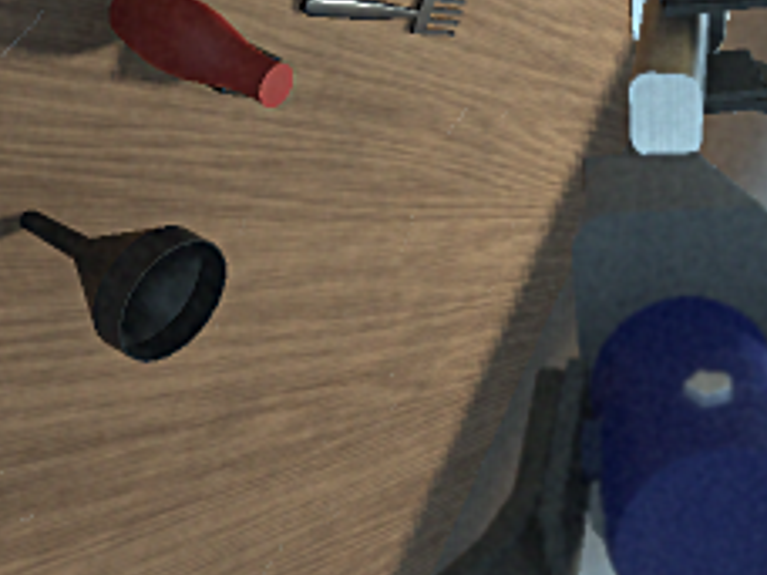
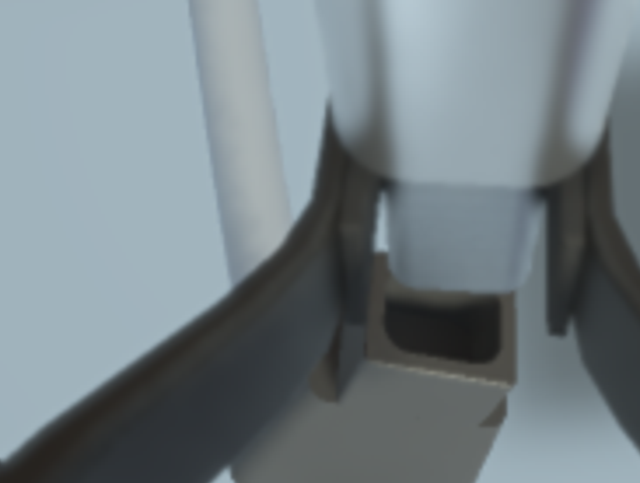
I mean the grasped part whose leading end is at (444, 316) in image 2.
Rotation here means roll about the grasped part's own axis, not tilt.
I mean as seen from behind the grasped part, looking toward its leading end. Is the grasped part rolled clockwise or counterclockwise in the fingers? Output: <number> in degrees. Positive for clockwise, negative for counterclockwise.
-2
